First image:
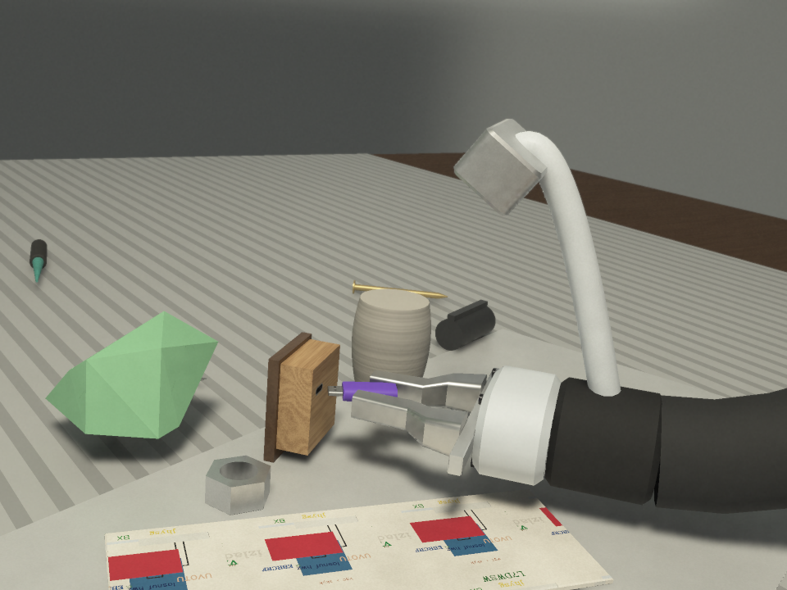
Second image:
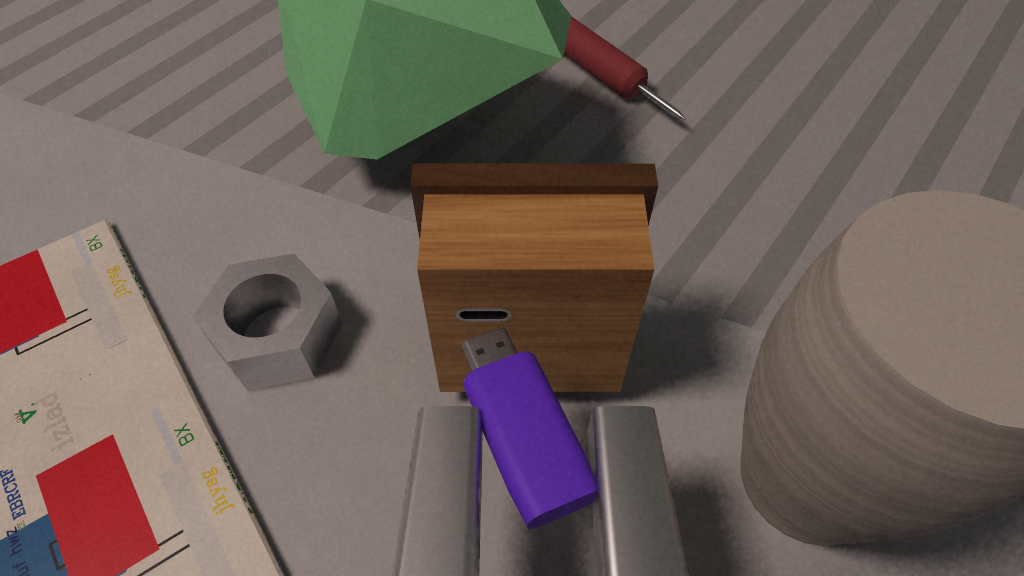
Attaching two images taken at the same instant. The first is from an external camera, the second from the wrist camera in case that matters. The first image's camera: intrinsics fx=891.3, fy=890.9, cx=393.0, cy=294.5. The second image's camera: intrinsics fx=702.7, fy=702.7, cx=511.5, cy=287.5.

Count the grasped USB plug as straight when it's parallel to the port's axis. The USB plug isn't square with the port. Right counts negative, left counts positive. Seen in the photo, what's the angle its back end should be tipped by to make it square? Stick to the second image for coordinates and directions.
23°
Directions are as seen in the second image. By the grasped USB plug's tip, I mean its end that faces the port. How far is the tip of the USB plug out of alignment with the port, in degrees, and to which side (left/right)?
23 degrees, left
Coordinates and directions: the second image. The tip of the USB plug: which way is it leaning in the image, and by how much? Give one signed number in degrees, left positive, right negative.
23°
